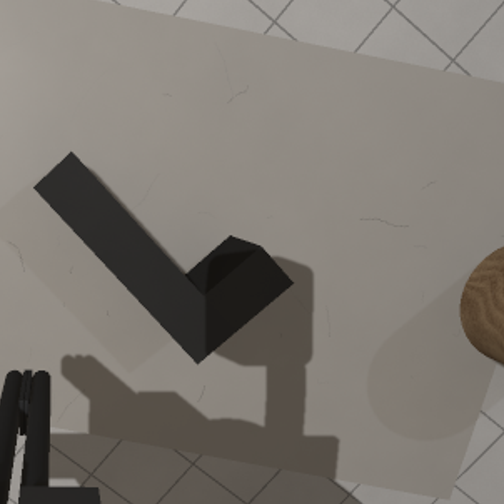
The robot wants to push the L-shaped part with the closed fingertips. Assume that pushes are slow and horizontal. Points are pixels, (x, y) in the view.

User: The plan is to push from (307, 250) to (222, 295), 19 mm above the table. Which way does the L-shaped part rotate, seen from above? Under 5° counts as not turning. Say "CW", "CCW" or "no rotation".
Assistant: CW
